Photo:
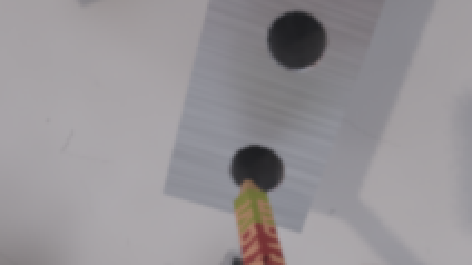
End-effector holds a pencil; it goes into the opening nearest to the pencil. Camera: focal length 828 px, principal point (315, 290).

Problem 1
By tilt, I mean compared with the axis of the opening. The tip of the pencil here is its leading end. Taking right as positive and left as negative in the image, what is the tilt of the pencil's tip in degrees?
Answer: -10°

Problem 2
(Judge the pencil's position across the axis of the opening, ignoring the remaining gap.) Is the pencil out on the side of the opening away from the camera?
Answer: No

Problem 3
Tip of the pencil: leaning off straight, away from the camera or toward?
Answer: Away

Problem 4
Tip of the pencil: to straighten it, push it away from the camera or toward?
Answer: Toward

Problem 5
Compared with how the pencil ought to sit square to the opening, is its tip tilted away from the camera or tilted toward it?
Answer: Away from the camera

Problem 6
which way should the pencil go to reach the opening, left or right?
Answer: right
